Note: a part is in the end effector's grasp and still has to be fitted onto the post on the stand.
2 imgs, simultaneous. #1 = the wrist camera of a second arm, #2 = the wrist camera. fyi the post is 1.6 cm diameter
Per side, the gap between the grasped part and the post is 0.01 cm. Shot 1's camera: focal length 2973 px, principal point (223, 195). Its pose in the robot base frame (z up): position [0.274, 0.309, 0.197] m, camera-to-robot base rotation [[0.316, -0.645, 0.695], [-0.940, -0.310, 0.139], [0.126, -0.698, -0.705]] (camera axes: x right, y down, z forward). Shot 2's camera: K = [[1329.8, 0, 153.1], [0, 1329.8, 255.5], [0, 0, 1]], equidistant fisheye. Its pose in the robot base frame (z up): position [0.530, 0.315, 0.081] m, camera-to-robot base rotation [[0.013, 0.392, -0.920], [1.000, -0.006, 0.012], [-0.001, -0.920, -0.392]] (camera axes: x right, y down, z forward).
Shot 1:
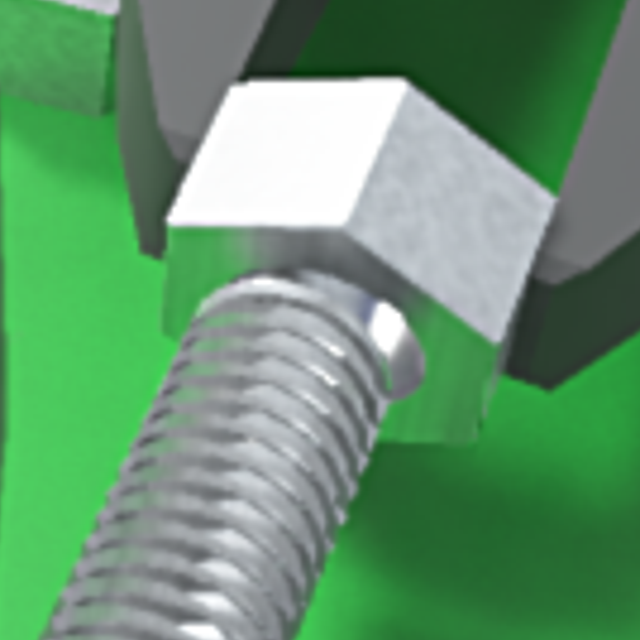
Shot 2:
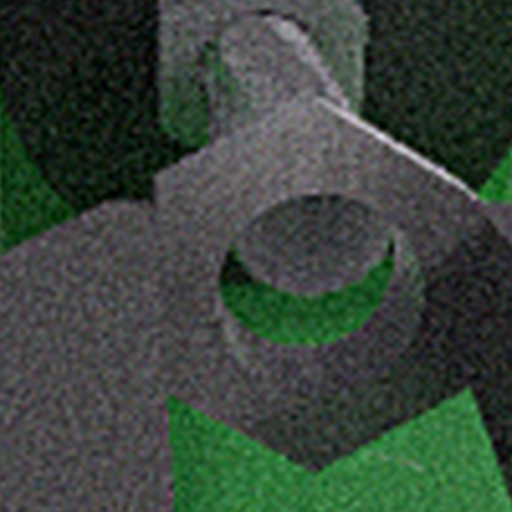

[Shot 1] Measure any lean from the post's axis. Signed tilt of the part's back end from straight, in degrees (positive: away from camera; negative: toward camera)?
-11°

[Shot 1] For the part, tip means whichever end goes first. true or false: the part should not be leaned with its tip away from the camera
true

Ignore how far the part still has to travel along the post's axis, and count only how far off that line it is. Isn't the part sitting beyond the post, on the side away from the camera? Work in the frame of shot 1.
Yes

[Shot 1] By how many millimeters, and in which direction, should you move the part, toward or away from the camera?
2 mm toward the camera
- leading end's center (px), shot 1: (322, 337)
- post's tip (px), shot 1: (292, 355)
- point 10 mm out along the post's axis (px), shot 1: (332, 264)
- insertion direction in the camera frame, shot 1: [-0.32, 0.65, -0.70]
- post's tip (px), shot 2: (313, 221)
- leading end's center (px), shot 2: (303, 257)
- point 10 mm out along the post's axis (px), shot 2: (327, 265)
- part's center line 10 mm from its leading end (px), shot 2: (315, 285)
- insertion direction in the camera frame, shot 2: [-0.01, -0.39, 0.92]
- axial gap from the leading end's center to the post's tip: 4 mm
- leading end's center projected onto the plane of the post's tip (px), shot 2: (298, 239)
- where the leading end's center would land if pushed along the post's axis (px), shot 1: (305, 377)

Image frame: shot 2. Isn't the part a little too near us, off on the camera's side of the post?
No

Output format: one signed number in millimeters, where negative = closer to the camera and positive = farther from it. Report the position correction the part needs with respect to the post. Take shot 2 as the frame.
-1
